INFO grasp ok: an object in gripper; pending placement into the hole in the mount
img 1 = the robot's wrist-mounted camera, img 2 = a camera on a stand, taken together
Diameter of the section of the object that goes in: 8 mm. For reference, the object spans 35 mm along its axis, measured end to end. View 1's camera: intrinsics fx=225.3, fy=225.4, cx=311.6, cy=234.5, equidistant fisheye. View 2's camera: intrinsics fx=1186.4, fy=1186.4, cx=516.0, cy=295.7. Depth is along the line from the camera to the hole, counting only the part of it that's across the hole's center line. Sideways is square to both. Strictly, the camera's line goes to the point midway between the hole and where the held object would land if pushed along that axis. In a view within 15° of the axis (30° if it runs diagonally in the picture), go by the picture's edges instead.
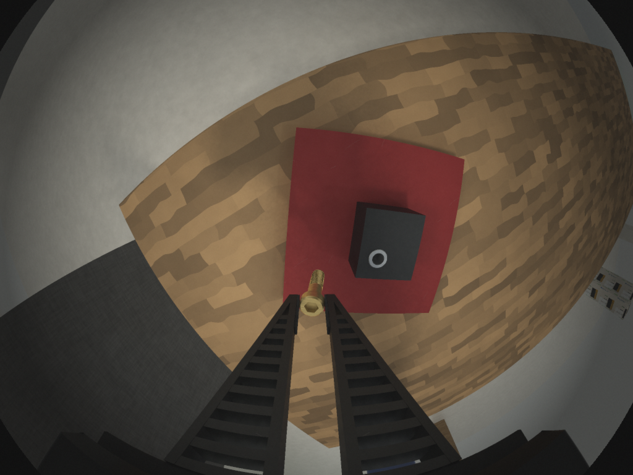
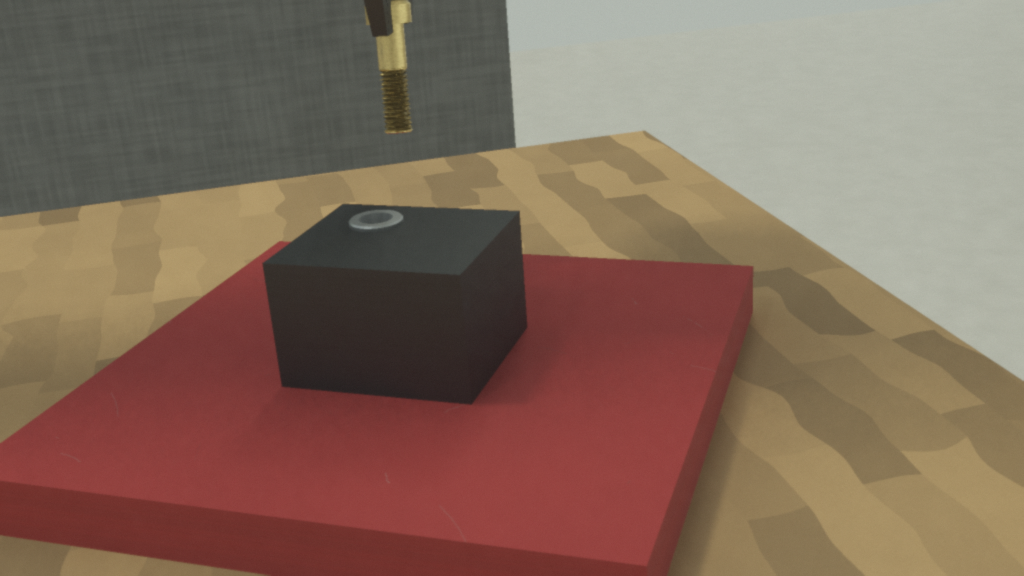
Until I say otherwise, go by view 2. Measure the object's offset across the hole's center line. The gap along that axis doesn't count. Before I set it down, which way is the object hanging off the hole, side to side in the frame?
Right
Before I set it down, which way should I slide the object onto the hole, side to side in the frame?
Left
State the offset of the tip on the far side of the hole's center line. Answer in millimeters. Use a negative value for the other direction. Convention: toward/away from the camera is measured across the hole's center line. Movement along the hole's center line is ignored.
41
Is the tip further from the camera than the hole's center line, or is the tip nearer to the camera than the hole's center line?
further
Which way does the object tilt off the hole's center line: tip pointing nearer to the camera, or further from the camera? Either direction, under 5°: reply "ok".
nearer
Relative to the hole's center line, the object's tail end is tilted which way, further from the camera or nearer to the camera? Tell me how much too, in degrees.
7° further
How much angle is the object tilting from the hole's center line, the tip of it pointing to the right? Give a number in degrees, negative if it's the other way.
-1
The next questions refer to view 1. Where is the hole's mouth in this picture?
(378, 259)
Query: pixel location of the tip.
(318, 274)
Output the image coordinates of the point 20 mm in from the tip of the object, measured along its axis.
(314, 291)
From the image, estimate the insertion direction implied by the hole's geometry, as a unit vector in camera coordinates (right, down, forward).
[0.00, -0.27, 0.96]
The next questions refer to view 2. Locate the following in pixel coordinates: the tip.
(398, 131)
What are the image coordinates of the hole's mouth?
(375, 218)
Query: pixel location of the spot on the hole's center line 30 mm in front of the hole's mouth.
(362, 100)
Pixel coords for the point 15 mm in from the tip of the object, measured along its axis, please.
(393, 77)
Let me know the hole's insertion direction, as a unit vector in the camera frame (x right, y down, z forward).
[0.06, 0.92, 0.39]
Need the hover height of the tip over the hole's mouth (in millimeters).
11
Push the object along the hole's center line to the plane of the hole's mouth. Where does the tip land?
(402, 169)
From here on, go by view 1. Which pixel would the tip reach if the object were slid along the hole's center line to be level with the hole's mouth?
(317, 267)
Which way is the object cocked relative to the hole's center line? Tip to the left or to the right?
right
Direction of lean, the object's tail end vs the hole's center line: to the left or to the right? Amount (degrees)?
7° left
